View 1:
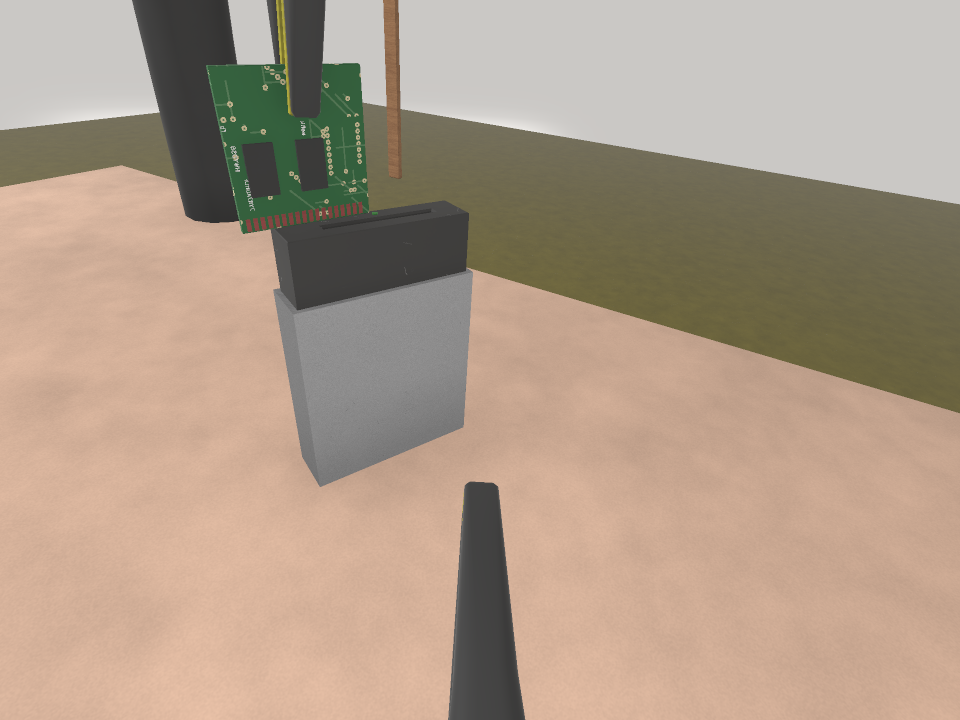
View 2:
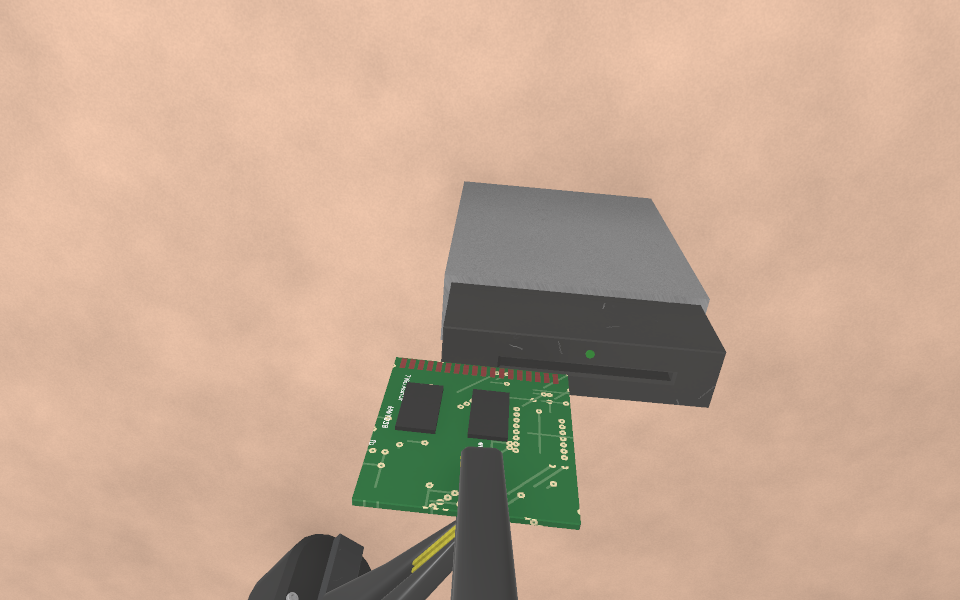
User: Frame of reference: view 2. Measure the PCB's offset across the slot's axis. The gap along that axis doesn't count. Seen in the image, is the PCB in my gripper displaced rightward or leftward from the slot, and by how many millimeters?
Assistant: Leftward, 23.8 mm

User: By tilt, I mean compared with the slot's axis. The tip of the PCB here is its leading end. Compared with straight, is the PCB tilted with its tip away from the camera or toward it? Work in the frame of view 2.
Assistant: It's tilted with its tip toward the camera.

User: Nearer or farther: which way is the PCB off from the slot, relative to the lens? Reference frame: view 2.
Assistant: Nearer

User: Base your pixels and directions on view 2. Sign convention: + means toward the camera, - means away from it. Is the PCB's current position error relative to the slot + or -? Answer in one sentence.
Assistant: The error is +.

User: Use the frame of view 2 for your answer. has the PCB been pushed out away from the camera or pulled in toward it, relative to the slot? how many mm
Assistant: pulled in toward the camera, 3.7 mm
